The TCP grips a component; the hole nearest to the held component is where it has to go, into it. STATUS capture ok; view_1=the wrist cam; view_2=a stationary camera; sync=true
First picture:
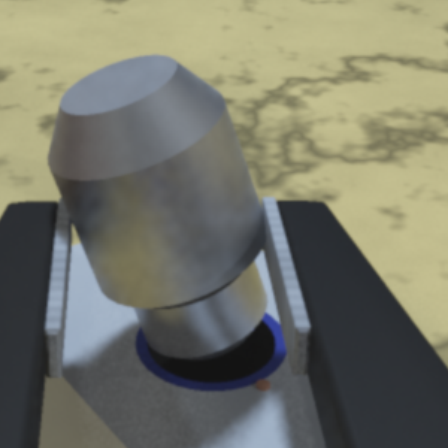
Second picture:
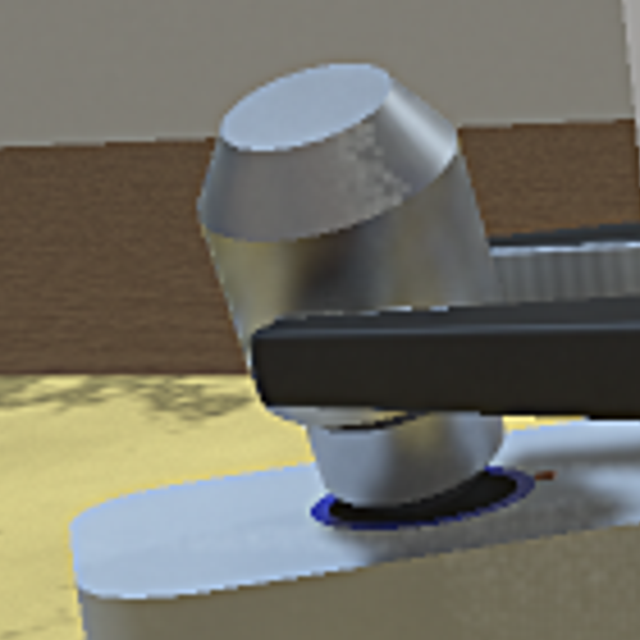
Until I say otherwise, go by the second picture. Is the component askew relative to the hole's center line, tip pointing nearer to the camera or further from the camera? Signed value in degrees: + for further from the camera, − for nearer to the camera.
15.4

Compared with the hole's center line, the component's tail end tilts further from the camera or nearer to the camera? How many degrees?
15.4° nearer

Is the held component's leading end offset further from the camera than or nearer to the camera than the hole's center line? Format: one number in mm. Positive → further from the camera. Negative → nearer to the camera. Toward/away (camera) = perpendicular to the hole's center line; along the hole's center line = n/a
0.0

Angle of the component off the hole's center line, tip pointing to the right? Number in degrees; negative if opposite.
8.3

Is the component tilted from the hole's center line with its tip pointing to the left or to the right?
right
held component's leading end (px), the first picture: (211, 329)
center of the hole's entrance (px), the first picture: (211, 341)
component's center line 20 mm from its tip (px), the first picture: (168, 215)
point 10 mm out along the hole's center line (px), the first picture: (211, 283)
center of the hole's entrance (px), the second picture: (422, 497)
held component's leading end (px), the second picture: (420, 476)
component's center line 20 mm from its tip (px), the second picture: (366, 301)
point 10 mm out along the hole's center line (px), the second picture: (409, 399)
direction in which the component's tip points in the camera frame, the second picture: [0.29, 0.80, 0.53]
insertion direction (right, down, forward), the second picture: [0.15, 0.94, 0.30]
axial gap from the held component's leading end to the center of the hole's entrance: 2.1 mm
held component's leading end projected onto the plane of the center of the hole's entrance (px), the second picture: (423, 497)
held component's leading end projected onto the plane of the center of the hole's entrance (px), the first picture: (211, 341)

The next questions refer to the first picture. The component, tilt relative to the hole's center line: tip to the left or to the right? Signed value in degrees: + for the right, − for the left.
17.5

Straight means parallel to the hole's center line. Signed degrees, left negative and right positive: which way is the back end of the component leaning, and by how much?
-17.5°
